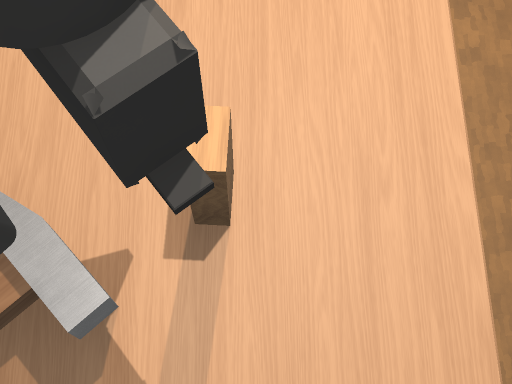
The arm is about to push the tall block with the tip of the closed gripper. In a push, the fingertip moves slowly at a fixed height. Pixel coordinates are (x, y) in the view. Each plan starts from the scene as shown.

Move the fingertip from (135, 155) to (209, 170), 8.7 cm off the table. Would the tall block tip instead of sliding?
Yes

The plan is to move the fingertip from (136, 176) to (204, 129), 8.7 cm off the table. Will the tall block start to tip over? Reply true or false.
true

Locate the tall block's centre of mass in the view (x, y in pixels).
(211, 171)
